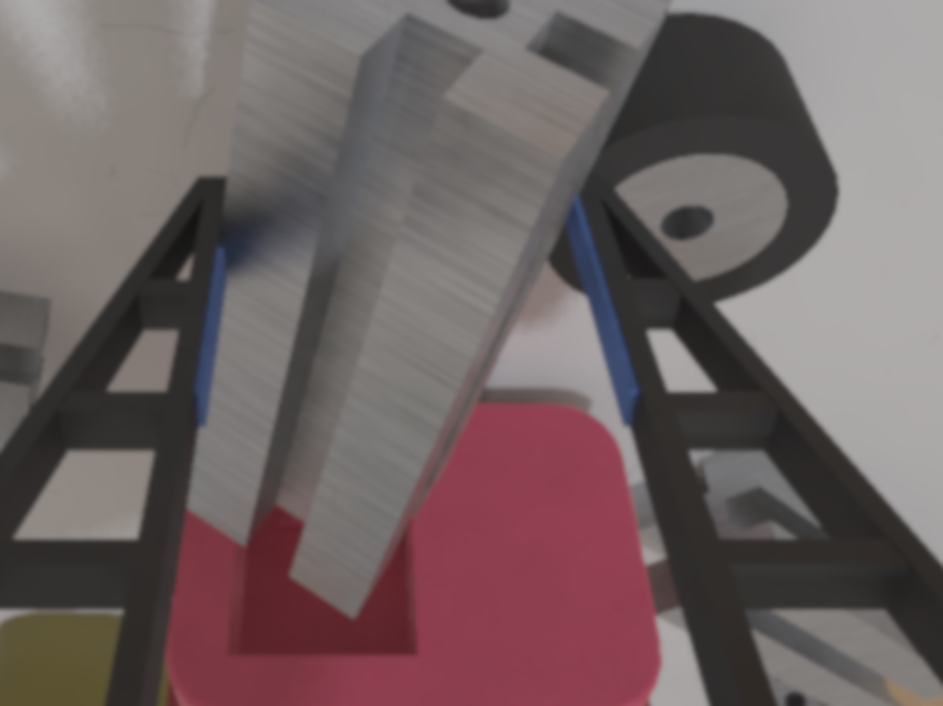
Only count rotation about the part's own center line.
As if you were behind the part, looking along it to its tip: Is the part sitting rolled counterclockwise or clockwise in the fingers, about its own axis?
Clockwise
